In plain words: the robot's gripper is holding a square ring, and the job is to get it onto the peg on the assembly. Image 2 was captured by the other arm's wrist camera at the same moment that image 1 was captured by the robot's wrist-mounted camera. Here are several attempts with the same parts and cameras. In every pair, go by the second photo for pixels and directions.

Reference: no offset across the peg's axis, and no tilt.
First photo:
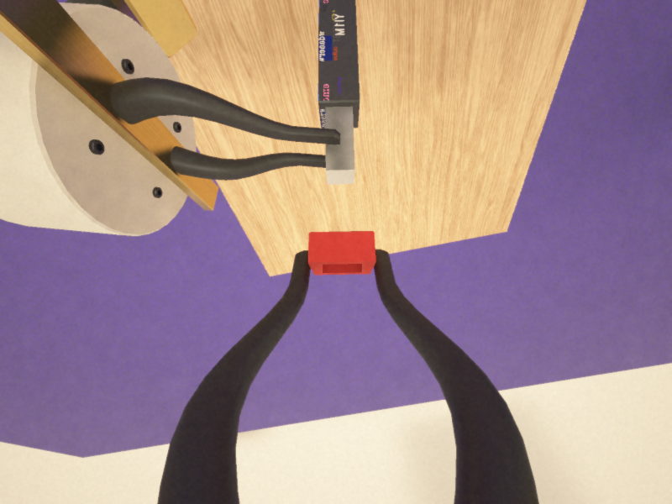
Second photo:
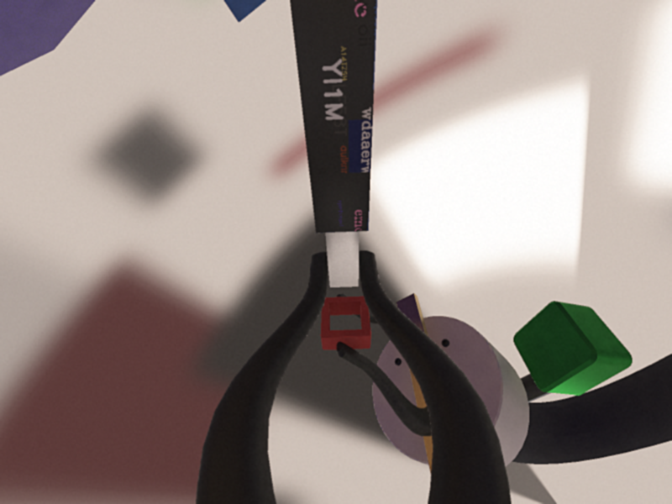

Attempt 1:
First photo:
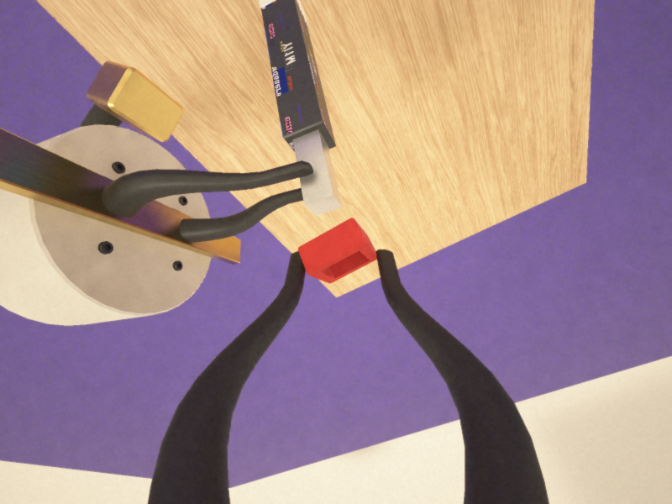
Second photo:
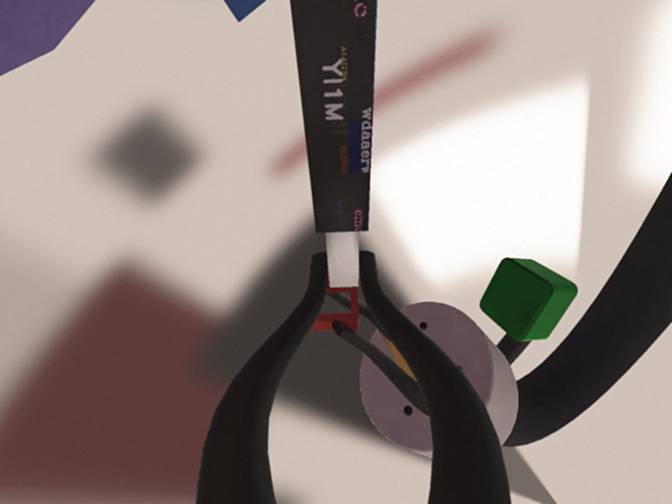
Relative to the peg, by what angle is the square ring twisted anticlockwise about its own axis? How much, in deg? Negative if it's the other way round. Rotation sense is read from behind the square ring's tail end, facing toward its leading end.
1.4

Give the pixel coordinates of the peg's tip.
(343, 276)

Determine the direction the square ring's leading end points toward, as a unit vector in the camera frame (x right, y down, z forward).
[-0.03, -0.60, -0.80]

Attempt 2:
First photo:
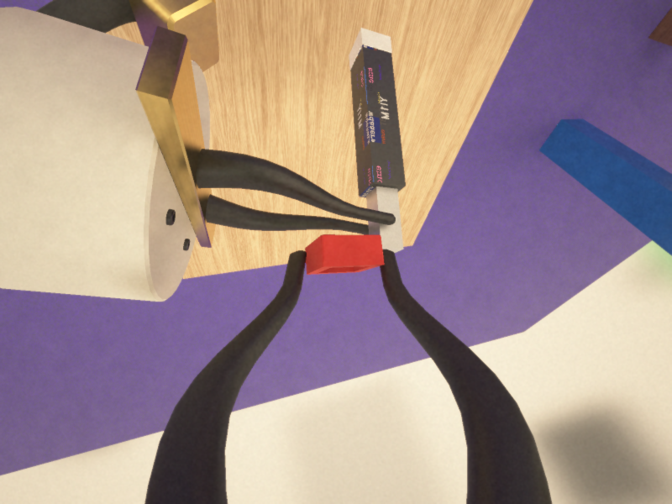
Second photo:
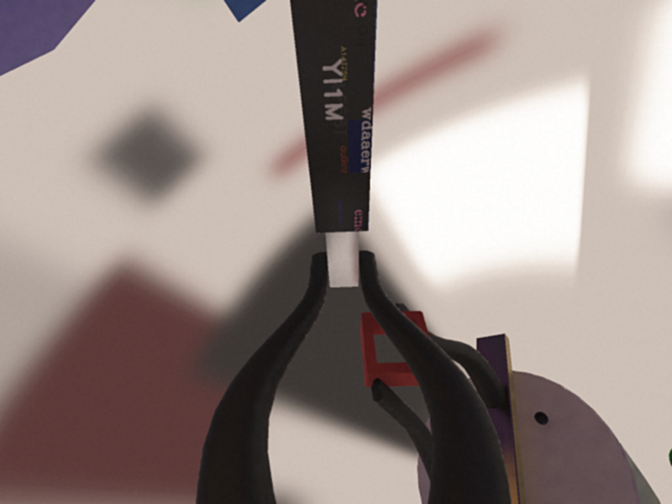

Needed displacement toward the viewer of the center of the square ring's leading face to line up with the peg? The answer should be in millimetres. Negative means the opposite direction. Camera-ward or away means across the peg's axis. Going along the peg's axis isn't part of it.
-25

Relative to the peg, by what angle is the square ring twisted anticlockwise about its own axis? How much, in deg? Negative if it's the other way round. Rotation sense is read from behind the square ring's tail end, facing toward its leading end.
-0.9

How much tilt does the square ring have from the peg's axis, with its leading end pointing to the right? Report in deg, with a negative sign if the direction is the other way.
2.7

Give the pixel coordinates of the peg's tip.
(343, 276)

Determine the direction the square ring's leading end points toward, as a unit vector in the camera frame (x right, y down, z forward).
[0.00, -0.72, -0.70]

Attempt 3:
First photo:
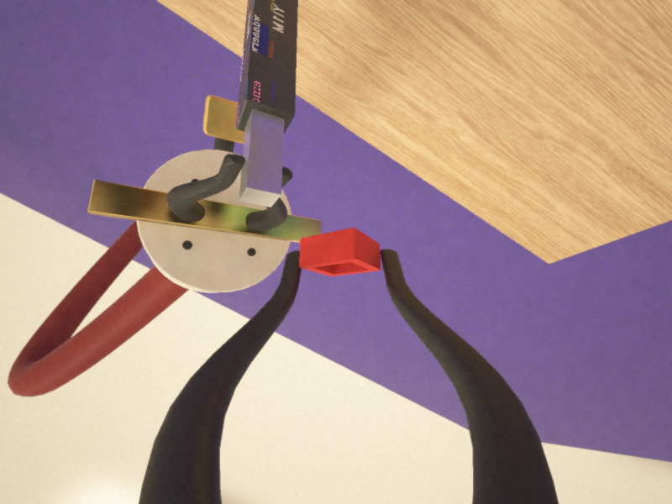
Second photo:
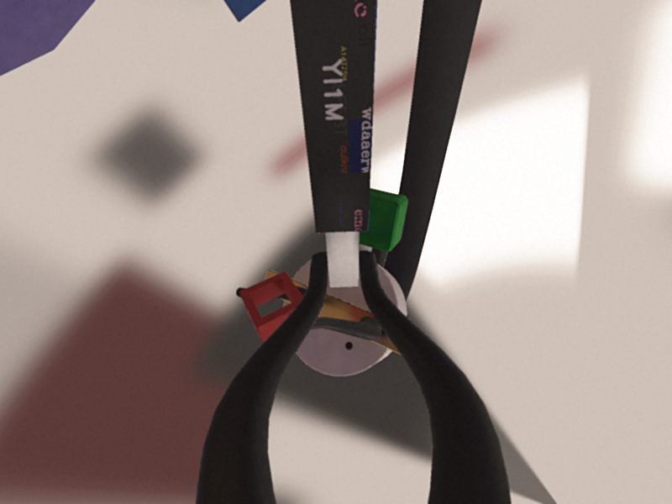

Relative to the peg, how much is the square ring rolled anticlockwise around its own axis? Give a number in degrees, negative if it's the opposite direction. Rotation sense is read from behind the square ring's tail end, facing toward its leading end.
-31.3

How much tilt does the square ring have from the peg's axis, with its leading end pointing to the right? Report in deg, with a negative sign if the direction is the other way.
0.0

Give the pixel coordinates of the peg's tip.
(343, 276)

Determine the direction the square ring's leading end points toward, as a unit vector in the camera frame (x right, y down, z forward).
[-0.04, -0.75, -0.66]

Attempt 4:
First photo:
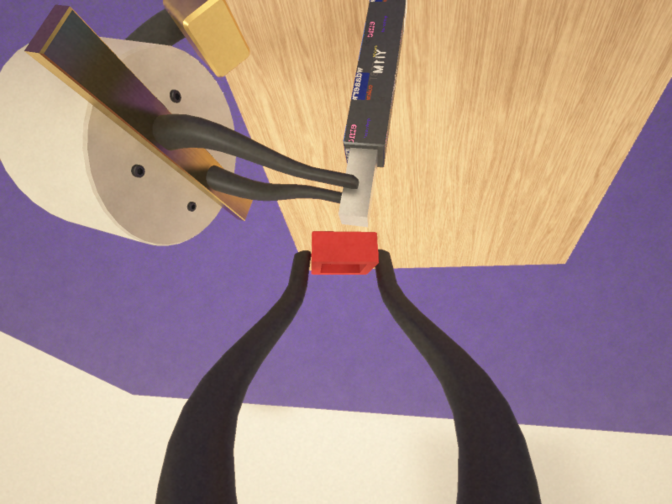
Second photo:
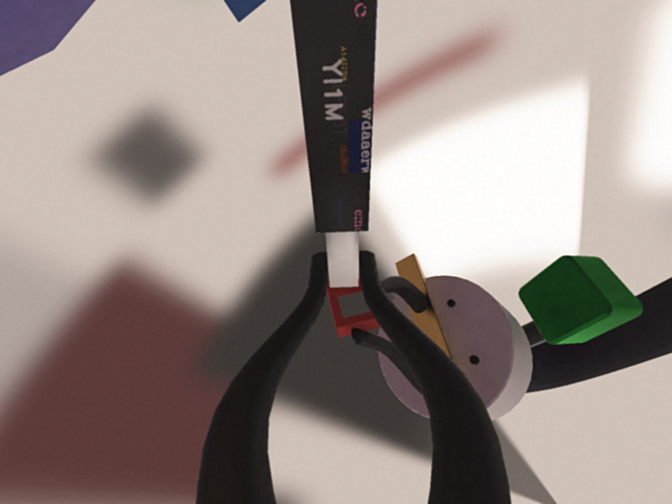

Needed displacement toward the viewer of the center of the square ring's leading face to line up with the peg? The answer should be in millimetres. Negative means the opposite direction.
-2

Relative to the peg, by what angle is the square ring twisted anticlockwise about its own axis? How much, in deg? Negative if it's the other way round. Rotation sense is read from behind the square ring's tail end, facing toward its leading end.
-12.3

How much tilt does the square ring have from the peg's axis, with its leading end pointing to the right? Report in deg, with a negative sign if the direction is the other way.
0.0

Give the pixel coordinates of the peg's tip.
(343, 276)

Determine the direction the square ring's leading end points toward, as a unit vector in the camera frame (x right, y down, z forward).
[-0.04, -0.62, -0.78]

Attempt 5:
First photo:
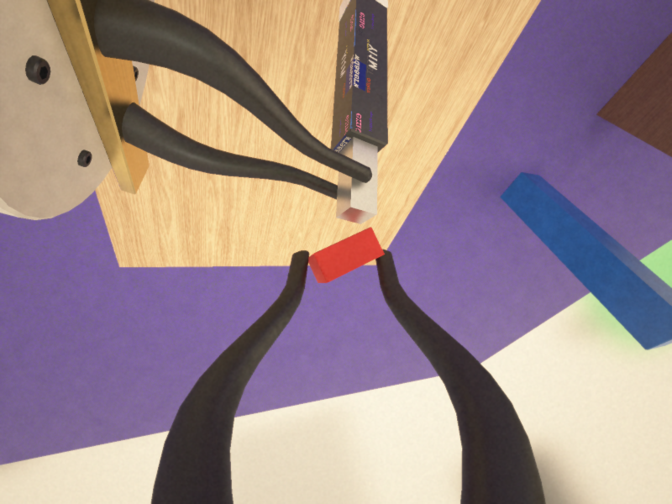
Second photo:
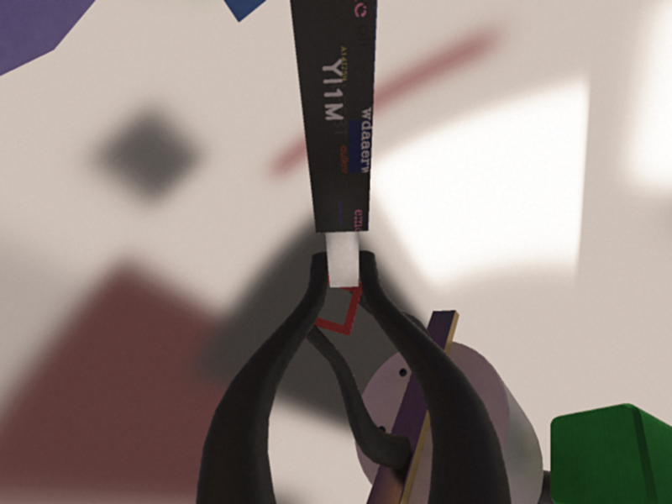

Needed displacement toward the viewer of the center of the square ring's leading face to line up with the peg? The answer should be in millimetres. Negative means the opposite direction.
-4

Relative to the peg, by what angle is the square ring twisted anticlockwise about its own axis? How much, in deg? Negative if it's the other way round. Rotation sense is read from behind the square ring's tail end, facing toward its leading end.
17.8

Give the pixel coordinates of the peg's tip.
(343, 276)

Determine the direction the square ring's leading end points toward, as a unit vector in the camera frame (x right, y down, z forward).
[-0.01, -0.28, -0.96]
